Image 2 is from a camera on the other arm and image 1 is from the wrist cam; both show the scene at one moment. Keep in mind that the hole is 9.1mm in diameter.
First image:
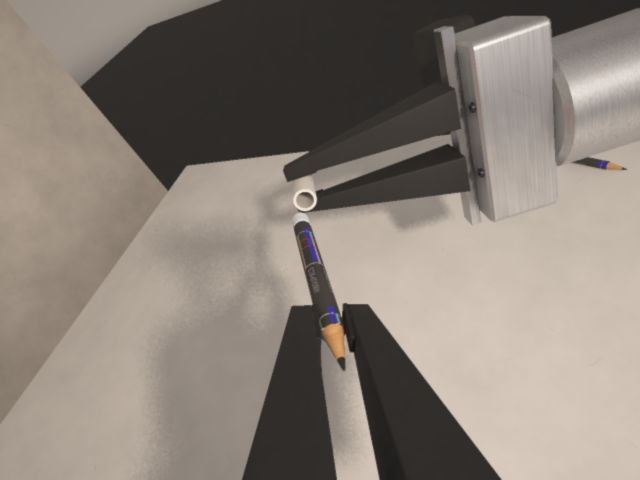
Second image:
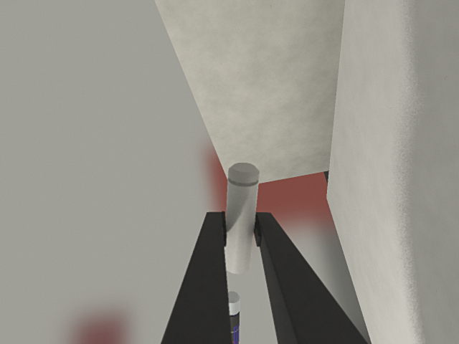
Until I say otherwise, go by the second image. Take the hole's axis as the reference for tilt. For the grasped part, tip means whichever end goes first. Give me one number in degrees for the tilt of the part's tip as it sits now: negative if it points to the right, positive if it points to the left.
+3°
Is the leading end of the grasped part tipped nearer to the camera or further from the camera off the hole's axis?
further
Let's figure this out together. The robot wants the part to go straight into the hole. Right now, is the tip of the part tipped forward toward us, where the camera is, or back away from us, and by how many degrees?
Back away from us, 4 degrees.
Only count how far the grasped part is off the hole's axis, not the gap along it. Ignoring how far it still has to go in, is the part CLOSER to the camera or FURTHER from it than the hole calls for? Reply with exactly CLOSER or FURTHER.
FURTHER
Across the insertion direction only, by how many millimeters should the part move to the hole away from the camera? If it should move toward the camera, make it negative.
-3.2 mm
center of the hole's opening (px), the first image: (305, 200)
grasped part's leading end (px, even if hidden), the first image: (299, 219)
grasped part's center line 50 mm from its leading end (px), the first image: (317, 280)
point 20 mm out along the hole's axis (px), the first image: (307, 216)
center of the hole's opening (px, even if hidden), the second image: (237, 264)
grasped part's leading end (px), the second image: (232, 295)
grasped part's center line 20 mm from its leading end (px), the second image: (231, 327)
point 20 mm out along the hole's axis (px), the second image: (234, 297)
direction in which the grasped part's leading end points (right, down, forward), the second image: [0.01, -0.94, -0.35]
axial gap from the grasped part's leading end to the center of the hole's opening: 22.3 mm
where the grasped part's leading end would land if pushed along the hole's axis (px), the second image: (234, 258)
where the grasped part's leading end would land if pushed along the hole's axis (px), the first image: (298, 200)
